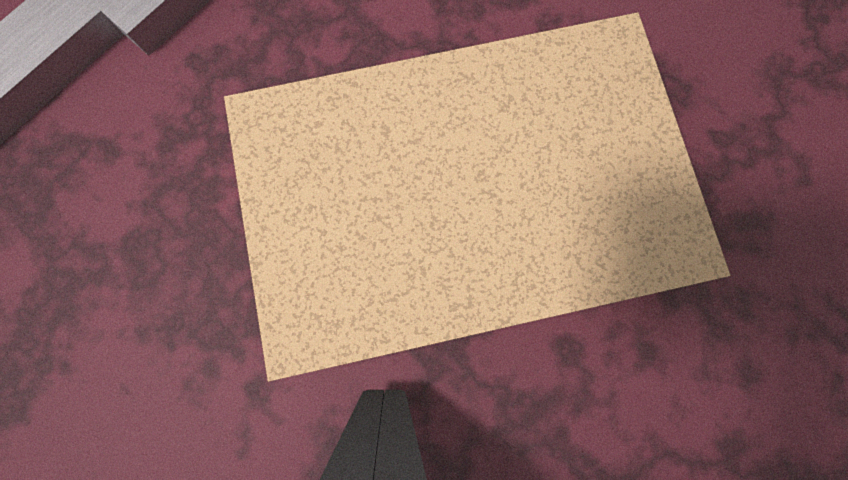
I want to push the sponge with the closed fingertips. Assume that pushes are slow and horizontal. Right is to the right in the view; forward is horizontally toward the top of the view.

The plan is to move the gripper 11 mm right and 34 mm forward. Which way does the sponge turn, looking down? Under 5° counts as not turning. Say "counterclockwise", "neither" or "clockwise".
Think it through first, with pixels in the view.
The push goes from (384, 394) to (428, 262).
In the view, it goes mostly up.
The center of mass is at (462, 200). Projected to the push's height, it's at (460, 205).
The push's line passes left of the center of mass.
Pushing up, left of the center of mass, turns it clockwise.
Answer: clockwise
